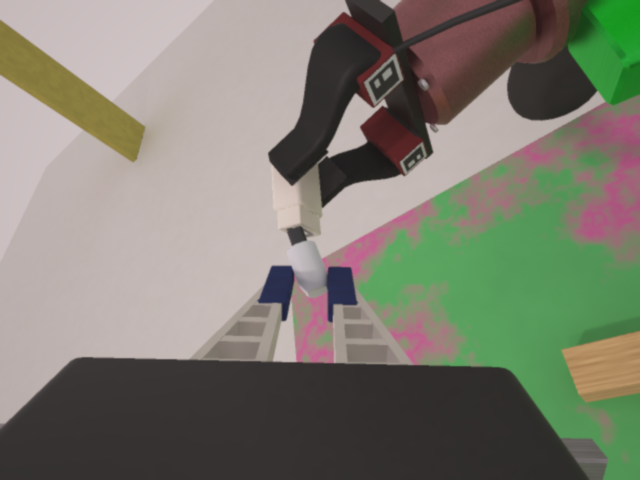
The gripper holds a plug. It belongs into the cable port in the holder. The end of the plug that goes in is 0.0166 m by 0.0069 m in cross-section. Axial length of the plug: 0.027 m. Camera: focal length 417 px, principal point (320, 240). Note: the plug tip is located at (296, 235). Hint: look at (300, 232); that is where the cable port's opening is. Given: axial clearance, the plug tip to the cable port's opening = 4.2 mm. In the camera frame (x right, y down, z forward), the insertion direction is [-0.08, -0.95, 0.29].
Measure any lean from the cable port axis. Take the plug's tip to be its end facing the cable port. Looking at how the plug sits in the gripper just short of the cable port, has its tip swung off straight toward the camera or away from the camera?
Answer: Its tip has swung 7° away from the camera.

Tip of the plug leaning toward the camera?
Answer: No

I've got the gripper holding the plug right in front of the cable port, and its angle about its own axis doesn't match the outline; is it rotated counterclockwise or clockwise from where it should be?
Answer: It's rotated 21° clockwise from where it should be.

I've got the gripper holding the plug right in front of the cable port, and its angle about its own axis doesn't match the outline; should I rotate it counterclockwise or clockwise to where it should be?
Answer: Rotate it 21° counterclockwise.

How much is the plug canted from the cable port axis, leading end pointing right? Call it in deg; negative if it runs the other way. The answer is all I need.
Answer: -15

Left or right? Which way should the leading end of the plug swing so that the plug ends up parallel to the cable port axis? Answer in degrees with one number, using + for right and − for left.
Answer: 15

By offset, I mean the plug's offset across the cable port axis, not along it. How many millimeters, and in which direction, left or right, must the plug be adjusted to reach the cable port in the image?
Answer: 1.8 mm, right

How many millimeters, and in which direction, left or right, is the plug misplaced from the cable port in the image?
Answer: 1.8 mm, left

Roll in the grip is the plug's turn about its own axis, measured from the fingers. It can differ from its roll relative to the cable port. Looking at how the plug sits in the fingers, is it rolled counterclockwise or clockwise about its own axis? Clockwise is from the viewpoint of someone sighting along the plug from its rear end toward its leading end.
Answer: Counterclockwise

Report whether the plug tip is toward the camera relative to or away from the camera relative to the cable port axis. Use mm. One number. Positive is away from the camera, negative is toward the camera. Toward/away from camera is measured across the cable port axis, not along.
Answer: -8.9
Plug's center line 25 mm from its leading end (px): (315, 286)
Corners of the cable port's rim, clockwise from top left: (284, 229), (298, 225), (315, 235), (301, 238)
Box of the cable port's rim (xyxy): [284, 225, 315, 238]
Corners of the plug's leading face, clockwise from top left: (286, 230), (301, 224), (306, 239), (291, 244)
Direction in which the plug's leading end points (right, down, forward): [-0.34, -0.86, 0.38]
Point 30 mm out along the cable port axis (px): (305, 296)
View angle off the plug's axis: 66 degrees
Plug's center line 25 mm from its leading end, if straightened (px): (300, 291)
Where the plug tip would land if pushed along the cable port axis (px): (295, 226)
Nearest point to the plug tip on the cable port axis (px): (301, 240)
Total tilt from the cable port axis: 16 degrees
